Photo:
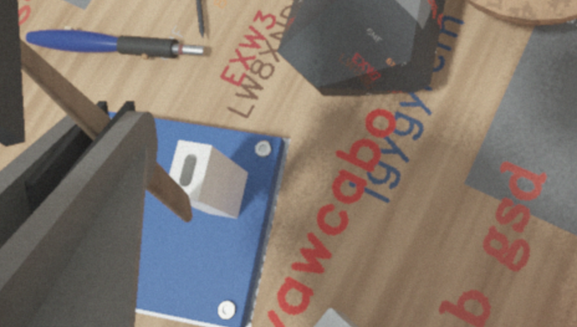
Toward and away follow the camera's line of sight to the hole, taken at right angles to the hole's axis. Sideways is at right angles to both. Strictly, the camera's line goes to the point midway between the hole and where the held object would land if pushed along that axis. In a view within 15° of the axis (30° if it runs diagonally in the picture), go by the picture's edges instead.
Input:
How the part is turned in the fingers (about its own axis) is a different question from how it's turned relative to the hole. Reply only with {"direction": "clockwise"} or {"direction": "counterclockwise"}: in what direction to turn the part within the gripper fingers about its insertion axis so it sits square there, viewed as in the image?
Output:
{"direction": "clockwise"}

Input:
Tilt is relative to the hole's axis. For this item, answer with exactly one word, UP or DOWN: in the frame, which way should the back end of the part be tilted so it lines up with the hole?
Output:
DOWN

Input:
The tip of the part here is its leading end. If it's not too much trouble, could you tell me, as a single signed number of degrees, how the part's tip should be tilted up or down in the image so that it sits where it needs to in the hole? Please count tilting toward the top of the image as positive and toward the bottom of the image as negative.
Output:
+7°

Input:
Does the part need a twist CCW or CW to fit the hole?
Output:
It needs a 25° twist CW.

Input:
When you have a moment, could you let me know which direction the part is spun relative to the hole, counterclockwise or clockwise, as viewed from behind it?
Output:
Counterclockwise

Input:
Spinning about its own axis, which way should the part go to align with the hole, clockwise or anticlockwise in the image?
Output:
It should go clockwise.

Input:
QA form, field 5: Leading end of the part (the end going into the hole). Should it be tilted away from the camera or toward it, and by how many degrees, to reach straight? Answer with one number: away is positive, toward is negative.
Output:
-3°

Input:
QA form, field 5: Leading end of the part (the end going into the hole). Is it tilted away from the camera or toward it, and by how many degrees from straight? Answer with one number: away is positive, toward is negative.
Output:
3°

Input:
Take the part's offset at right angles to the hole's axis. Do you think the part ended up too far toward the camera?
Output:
Yes

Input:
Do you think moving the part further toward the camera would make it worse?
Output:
Yes

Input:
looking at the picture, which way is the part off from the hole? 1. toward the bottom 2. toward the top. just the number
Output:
1
